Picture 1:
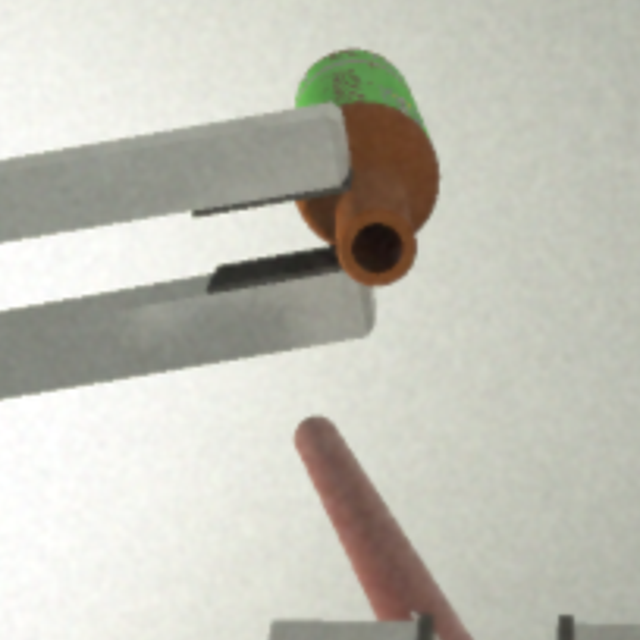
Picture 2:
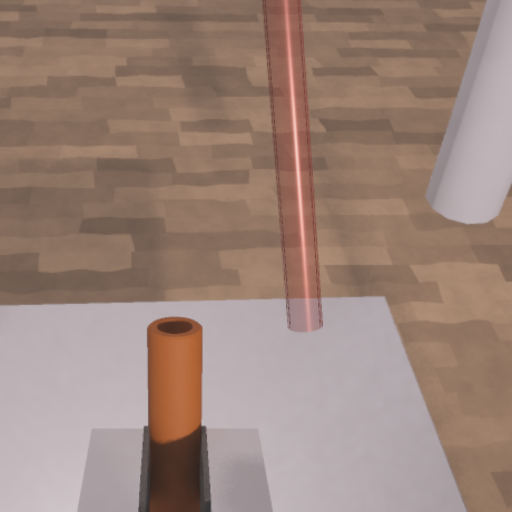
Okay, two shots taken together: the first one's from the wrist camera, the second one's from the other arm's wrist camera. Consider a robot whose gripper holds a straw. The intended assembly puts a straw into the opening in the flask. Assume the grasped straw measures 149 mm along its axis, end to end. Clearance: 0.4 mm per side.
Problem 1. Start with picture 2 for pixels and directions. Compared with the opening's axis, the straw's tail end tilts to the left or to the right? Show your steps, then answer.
Tip at (305, 326)
30 mm back along its center line: (291, 133)
If it were straight, that would be at (316, 134)
The difference has a component of 24.0 px to the left
At about 6.92 px/mm, that's 24.0 / 6.92 = 3.5 mm
Its tail end leans asin(3.5 / 30) = 7° that way, so its tip points to the right
Answer: Left

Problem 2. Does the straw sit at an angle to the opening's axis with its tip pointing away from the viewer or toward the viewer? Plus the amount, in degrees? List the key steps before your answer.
If it were straight, the straw would be seen about 67° from end-on
It's seen about 72° from end-on
Its tail end leans 72 - 67 = 5° away from the viewer, so its tip points toward the viewer
Answer: 5° toward

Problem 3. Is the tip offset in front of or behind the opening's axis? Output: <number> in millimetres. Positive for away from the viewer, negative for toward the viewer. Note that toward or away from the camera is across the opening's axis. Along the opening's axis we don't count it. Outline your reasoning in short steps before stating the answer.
Tip at (305, 326), opening at (174, 326)
Gap along the axis ≈ 4.8 mm
Pushed straight in, it lands at (303, 354)
Its miss has a component of 23.3 px toward the viewer
Scale that way ≈ 2.49 px/mm
Offset = 23.3 / 2.49 = 9.4 mm
Answer: -9.4

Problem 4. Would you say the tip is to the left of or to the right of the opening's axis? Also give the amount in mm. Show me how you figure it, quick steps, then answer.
Tip at (305, 326), opening at (174, 326)
Gap along the axis ≈ 4.8 mm
Pushed straight in, it lands at (303, 354)
Its miss has a component of 129.2 px to the right
Scale that way ≈ 6.06 px/mm
Offset = 129.2 / 6.06 = 21.3 mm
Answer: 21.3 mm right
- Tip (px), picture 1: (316, 438)
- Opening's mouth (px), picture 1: (377, 248)
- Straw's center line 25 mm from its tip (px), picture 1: (334, 471)
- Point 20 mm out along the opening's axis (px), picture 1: (382, 280)
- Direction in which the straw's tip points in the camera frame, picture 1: [-0.18, -0.02, 0.98]
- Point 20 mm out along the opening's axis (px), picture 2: (174, 214)
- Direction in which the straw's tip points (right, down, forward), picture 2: [0.11, 0.97, 0.23]
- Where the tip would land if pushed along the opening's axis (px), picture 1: (316, 427)

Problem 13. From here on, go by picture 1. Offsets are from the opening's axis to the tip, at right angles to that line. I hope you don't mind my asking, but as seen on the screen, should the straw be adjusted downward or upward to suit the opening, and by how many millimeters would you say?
Upward, 22.0 mm

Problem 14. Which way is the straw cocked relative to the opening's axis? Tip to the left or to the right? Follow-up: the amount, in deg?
4° left

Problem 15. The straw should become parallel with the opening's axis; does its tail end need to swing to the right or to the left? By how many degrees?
4° left
